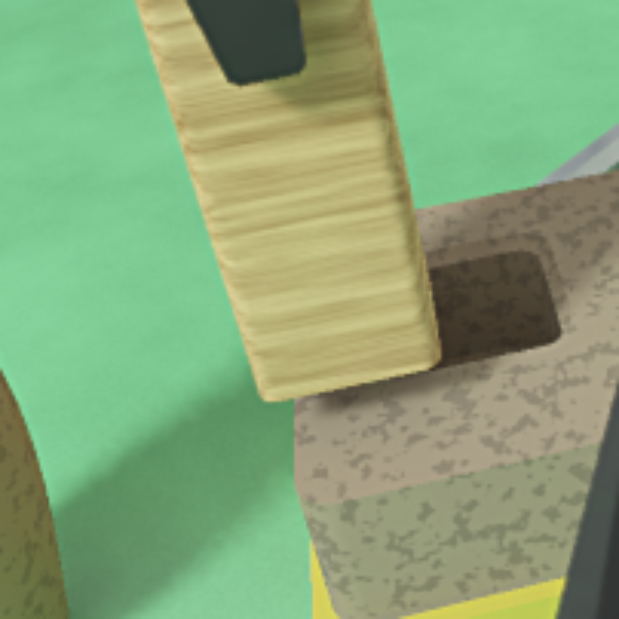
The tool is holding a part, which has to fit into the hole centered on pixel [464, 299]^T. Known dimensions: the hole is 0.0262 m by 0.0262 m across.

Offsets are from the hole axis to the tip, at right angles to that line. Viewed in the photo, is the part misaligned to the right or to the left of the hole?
Left
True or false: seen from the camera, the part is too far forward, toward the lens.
True
